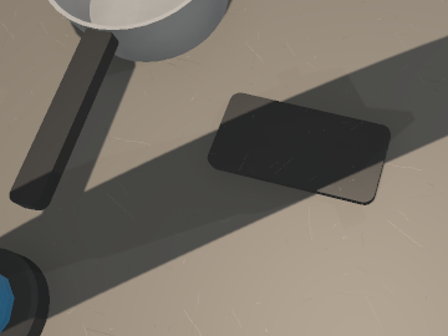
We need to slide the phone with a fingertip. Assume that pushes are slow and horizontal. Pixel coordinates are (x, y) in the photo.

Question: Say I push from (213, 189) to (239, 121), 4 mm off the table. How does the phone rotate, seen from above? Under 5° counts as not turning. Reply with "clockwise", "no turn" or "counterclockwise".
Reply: clockwise
